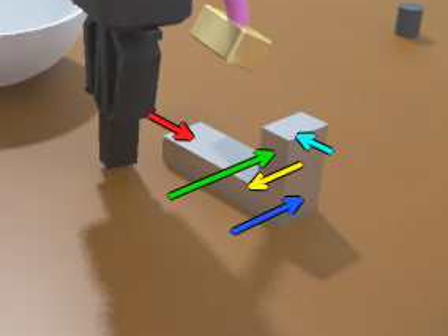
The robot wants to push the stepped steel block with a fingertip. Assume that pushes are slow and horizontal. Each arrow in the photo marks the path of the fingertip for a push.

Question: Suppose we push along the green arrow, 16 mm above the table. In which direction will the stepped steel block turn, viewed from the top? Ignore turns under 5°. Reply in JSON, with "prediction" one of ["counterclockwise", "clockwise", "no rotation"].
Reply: {"prediction": "clockwise"}
